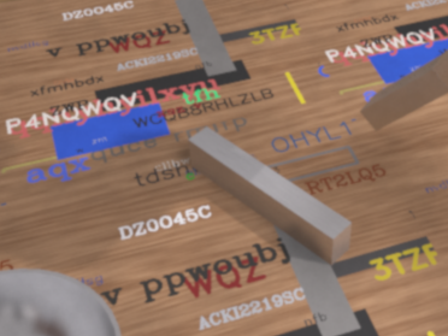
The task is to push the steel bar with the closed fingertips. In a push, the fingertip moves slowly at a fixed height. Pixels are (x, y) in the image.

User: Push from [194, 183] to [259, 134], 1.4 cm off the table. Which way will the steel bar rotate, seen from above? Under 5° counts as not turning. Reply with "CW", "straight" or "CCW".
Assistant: CW

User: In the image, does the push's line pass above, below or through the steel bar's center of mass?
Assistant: Above it

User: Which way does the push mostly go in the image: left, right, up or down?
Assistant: right
